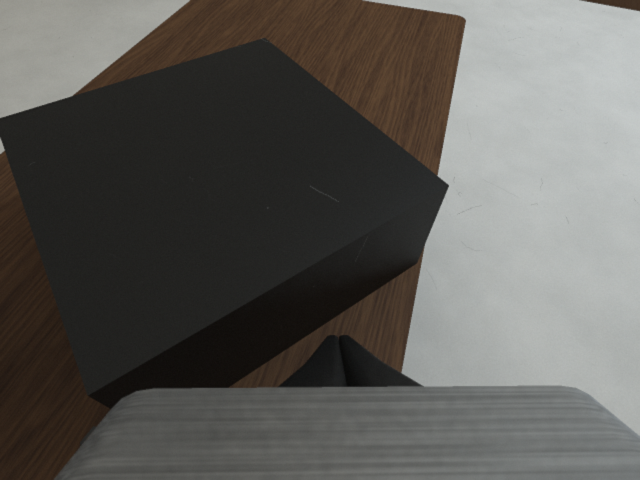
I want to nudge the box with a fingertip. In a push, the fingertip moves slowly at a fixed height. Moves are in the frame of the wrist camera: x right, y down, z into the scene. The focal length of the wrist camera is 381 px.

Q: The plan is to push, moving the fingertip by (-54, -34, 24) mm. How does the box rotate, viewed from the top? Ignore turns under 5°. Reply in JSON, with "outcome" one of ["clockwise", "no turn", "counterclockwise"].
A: {"outcome": "clockwise"}

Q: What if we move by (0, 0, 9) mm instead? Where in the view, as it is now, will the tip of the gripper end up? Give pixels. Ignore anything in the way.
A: (336, 343)

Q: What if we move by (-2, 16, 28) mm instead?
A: (331, 369)

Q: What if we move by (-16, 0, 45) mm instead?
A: (300, 322)

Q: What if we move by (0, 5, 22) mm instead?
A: (335, 348)

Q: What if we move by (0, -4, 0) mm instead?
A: (337, 339)

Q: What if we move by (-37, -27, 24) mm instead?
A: (247, 269)
